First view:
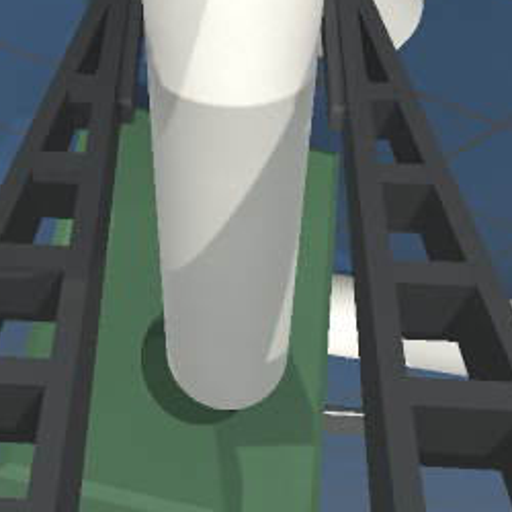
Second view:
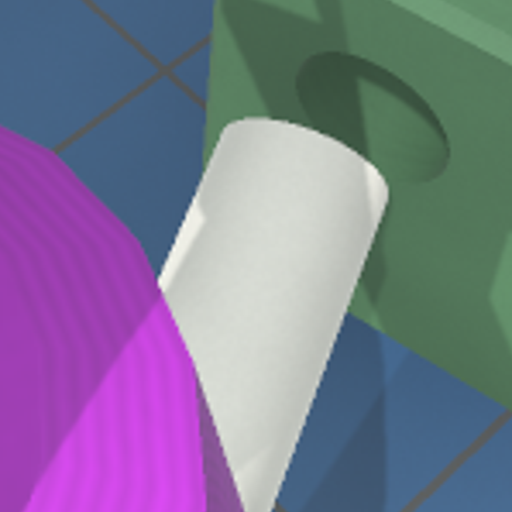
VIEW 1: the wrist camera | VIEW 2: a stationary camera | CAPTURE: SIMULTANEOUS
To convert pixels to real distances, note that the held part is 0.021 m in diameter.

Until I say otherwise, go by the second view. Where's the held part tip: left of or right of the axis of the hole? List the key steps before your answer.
Tip at (303, 167), hole at (371, 118)
Gap along the axis ≈ 10.6 mm
Pushed straight in, it lands at (350, 107)
Its miss has a component of 23.6 px left
Scale that way ≈ 8.33 px/mm
Offset = 23.6 / 8.33 = 2.8 mm
Final answer: left
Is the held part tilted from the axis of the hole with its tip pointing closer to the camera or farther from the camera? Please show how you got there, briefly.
If it were straight, the held part would be seen about 60° from end-on
It's seen about 66° from end-on
Its tail end leans 66 - 60 = 6° farther from the camera, so its tip points closer to the camera
Final answer: closer
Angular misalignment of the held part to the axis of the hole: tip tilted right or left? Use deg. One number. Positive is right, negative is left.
-14
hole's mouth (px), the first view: (199, 359)
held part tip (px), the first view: (226, 347)
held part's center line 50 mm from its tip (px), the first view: (229, 180)
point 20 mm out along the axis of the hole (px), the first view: (220, 327)
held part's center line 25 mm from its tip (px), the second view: (227, 357)
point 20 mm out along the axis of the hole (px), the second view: (282, 236)
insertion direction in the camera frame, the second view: [0.57, -0.64, 0.51]
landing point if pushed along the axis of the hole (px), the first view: (214, 363)
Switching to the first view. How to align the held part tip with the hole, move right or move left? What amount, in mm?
left, 2.9 mm
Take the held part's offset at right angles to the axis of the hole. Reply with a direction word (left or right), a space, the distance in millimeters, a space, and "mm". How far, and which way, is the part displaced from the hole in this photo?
right 2.9 mm
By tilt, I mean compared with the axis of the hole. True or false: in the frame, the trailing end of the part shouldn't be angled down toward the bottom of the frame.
False
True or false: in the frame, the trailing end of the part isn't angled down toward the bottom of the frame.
True
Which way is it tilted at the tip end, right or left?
right
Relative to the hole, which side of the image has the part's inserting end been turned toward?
Right
